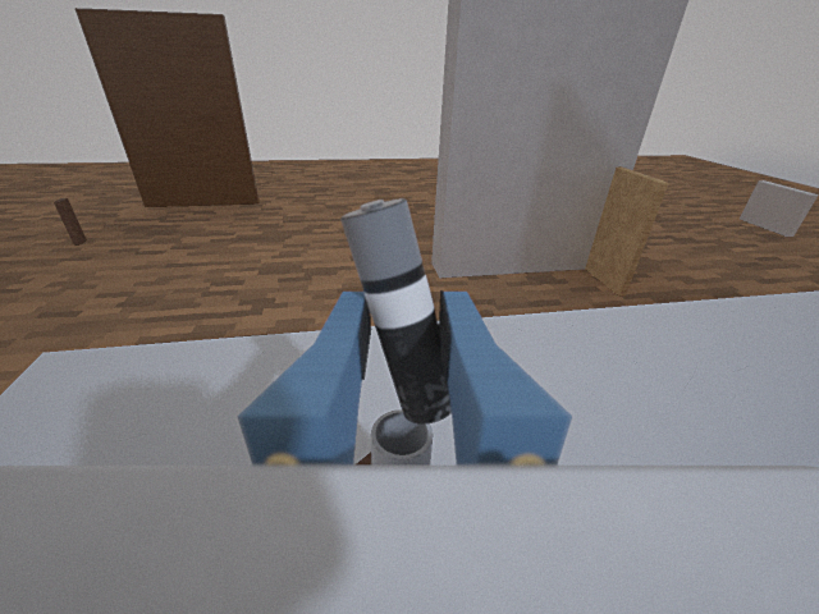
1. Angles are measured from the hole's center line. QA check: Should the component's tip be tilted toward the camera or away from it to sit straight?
The tip should be tilted 10.5° away from the camera.

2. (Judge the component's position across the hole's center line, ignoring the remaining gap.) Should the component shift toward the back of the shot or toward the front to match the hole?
Toward the back

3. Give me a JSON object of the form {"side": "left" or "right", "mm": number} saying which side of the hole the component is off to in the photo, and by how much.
{"side": "right", "mm": 9.3}

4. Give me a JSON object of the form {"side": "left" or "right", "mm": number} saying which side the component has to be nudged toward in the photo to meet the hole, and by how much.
{"side": "left", "mm": 9.3}

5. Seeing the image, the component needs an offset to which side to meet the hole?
The left

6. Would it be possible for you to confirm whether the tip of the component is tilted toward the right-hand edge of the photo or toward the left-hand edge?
It is tilted toward the right-hand edge.

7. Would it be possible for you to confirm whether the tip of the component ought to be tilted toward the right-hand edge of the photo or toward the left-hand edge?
It ought to be tilted toward the left-hand edge.

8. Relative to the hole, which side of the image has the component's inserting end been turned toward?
Right
